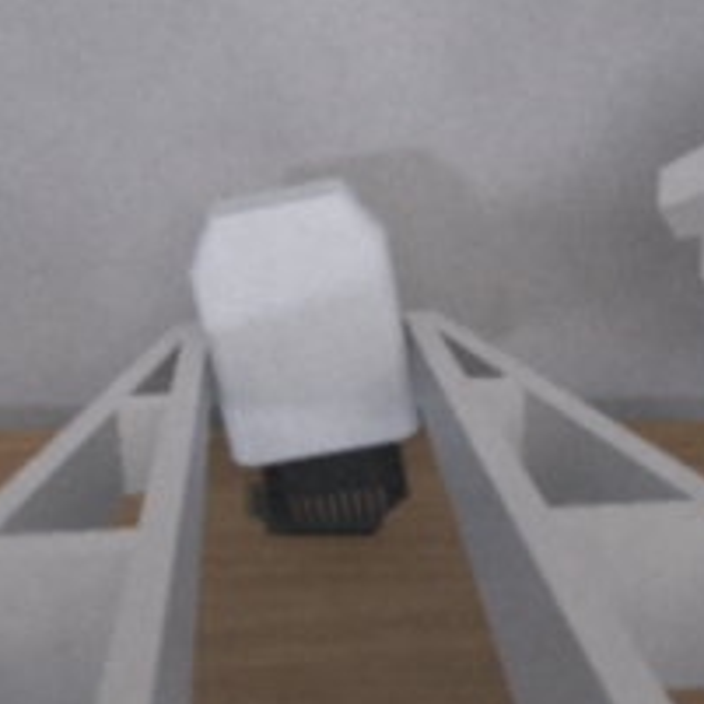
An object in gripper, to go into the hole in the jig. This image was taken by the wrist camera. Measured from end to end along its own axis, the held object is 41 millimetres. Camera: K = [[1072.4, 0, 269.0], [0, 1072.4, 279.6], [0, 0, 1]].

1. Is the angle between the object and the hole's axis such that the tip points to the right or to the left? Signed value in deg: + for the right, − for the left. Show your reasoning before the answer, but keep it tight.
Tip at [340, 505]
30 mm back along its center line: [295, 286]
If it were straight, that would be at [345, 312]
The difference has a component of 50.9 px to the left
At about 8.83 px/mm, that's 50.9 / 8.83 = 5.8 mm
Its back end leans asin(5.8 / 30) = 11° that way, so its tip points to the right
Answer: +11
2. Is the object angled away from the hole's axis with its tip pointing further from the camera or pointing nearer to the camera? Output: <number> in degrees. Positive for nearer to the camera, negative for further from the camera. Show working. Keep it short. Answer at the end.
If it were straight, the object would be seen about 44° from end-on
It's seen about 58° from end-on
Its back end leans 58 - 44 = 14° further from the camera, so its tip points nearer to the camera
Answer: +14
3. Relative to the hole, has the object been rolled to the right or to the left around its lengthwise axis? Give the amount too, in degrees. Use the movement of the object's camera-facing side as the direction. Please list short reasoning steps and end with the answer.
Across its tip, its midline runs from [272, 517] to [409, 493]
Matched to the hole, that would run from [272, 515] to [409, 494]
So it's rolled about 2° to the right
Answer: 2° right
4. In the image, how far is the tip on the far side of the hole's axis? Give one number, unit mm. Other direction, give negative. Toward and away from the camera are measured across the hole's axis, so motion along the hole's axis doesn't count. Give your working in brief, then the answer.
Tip at [340, 505], hole at [320, 507]
Gap along the axis ≈ 3.5 mm
Pushed straight in, it lands at [340, 524]
Its miss has a component of 16.6 px nearer to the camera
Scale that way ≈ 5.79 px/mm
Offset = 16.6 / 5.79 = 2.9 mm
Answer: -2.9
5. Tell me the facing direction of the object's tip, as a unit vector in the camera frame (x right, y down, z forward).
[0.20, 0.92, 0.34]
